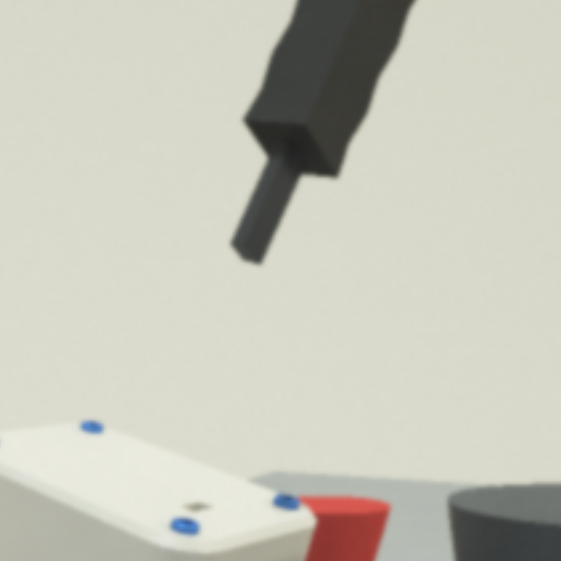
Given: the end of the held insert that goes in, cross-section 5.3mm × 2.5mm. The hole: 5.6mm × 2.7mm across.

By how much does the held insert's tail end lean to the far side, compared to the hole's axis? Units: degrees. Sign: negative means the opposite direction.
25
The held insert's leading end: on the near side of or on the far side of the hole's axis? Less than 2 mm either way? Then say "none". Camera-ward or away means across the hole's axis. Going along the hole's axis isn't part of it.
near side
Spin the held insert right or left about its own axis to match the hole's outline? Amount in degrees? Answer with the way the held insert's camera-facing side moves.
Hard to tell from this view: probably between 11° left and 18° right. A closer look or another angle would help.
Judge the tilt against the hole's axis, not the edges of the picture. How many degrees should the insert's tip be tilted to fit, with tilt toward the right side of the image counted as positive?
11°
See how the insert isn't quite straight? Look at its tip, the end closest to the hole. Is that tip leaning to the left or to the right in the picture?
Left
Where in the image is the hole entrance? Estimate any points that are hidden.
(196, 506)
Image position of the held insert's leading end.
(244, 254)
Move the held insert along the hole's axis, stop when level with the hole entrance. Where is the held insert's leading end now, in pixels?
(184, 514)
